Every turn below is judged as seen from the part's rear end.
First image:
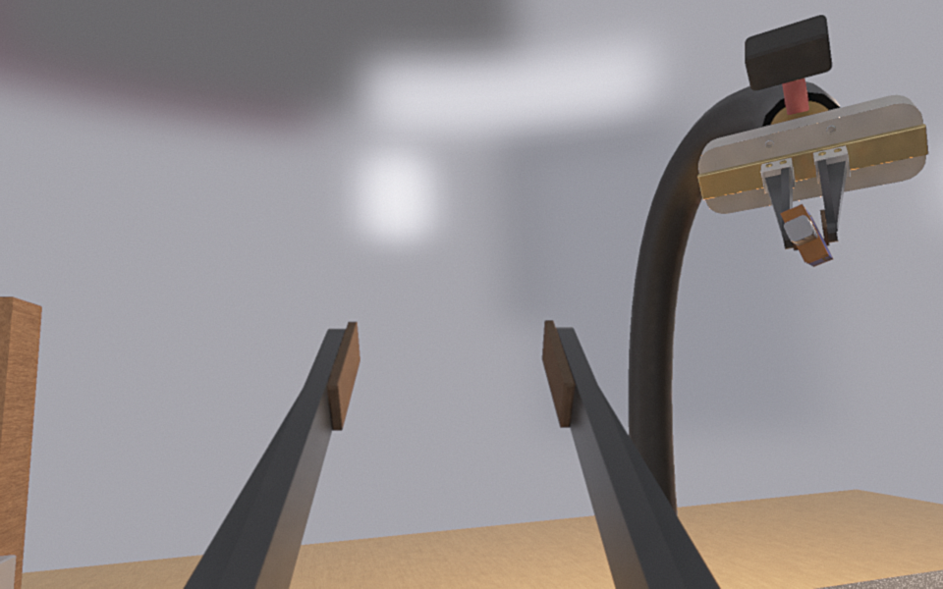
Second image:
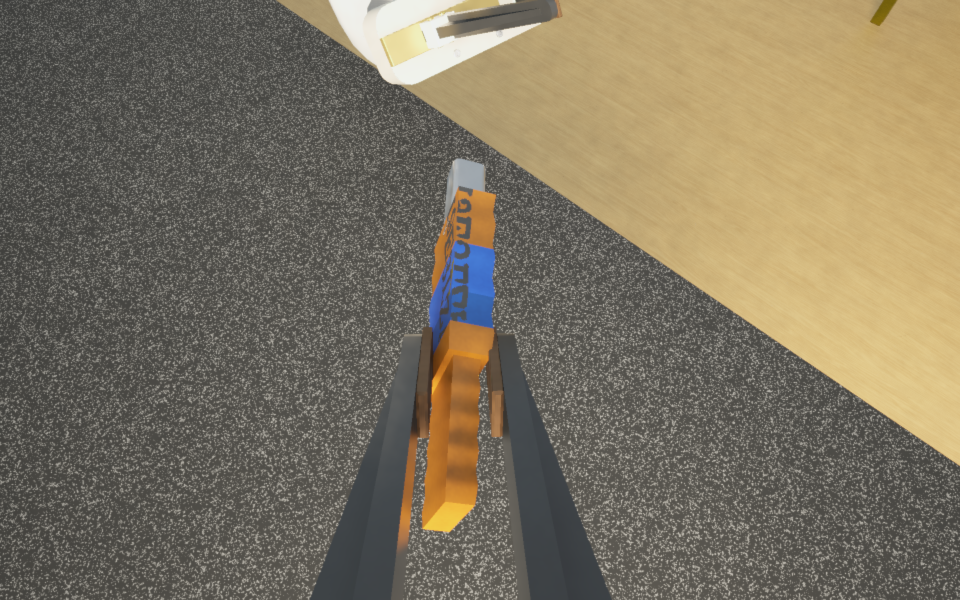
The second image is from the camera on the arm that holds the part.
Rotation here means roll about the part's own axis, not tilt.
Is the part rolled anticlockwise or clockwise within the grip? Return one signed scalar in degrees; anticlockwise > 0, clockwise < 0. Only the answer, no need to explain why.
-15.8
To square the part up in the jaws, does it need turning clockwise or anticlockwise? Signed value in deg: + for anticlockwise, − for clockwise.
15.8
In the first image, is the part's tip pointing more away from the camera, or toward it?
Toward
